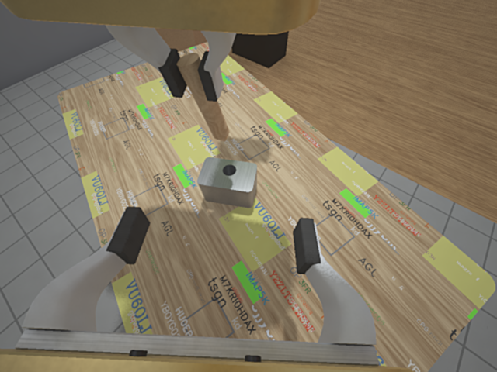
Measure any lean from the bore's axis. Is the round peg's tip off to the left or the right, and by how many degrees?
The right, 11°
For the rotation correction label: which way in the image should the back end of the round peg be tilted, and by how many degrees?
Right, 11°
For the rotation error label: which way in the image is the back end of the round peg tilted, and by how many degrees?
Left, 11°
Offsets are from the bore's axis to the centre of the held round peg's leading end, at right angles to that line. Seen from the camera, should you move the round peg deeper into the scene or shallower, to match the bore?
Deeper
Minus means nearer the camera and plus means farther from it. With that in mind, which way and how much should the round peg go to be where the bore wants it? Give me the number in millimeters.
+4.1 mm
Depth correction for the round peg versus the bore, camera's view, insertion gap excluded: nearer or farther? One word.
farther
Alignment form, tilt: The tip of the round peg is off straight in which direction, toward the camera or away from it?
The tip is off straight by 4° toward the camera.
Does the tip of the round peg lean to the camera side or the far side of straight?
It leans to the camera side, by 4°.
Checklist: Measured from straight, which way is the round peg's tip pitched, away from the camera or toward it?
The tip is pitched 4° toward the camera.
